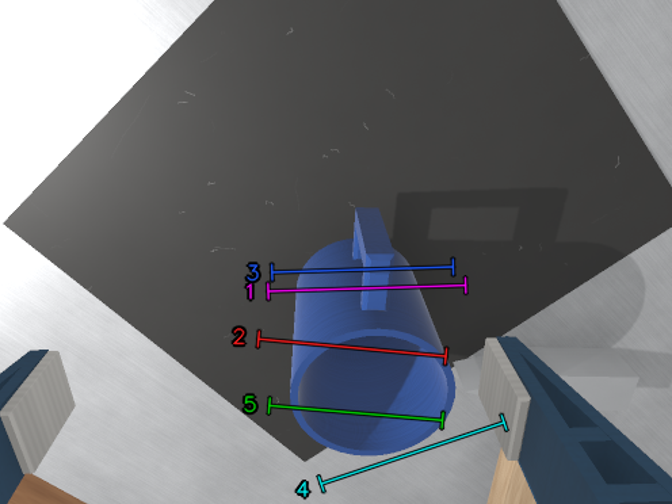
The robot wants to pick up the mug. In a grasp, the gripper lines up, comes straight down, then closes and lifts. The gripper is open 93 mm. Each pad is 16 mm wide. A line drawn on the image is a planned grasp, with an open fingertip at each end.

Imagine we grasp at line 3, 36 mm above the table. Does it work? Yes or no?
Yes
